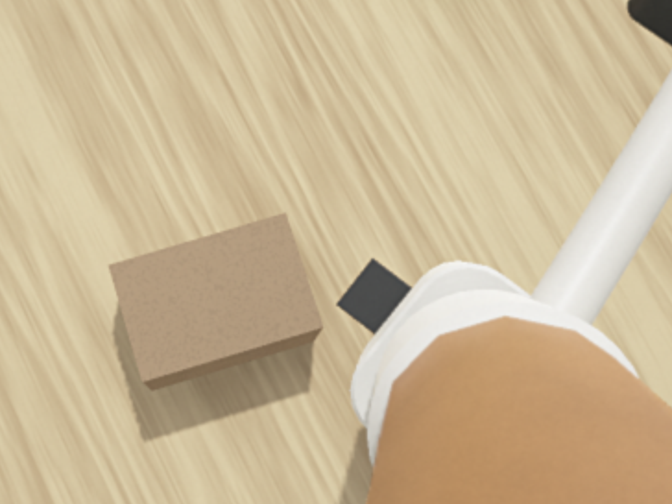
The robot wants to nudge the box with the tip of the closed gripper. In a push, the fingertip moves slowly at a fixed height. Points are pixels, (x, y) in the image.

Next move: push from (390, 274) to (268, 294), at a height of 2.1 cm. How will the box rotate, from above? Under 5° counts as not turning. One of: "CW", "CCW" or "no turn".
no turn

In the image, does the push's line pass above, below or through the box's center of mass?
Through it

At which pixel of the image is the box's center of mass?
(216, 305)

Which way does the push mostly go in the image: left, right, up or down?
left
